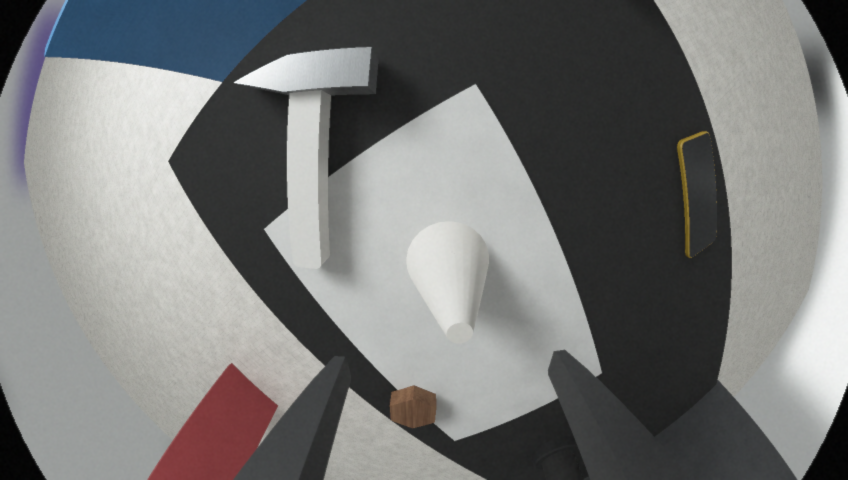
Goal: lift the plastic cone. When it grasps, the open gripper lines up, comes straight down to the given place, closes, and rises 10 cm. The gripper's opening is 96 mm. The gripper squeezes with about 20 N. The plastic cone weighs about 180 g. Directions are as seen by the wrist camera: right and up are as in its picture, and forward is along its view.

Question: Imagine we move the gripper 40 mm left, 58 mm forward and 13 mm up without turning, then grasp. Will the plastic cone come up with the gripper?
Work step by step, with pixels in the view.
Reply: Open fingertips: [314, 308] and [457, 310]
Their height above the table: 81 mm
Way in: a finger hits the plastic cone at [467, 325].
Answer: No.

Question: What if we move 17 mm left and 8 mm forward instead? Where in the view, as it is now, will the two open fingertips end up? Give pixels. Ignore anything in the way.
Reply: [320, 356] and [512, 358]

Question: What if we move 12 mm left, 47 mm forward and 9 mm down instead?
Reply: [349, 347] and [500, 346]
